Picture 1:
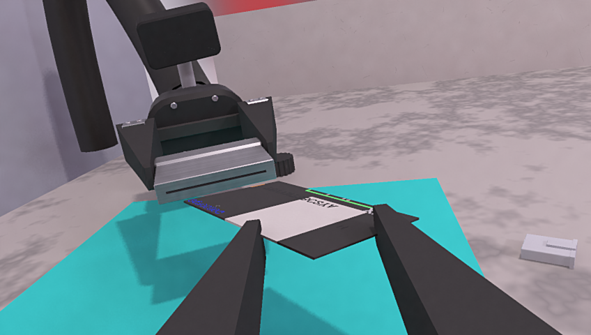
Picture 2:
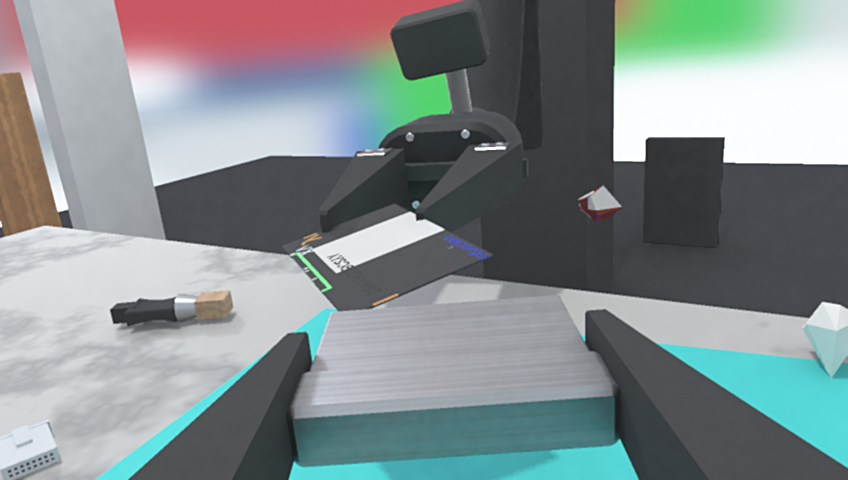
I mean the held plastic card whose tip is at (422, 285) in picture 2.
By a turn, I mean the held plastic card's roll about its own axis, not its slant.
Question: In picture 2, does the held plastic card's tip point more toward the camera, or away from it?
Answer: toward

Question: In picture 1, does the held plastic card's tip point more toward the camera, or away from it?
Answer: away

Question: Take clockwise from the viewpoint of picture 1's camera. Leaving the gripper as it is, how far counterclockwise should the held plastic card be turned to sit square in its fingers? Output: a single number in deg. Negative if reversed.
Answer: 8
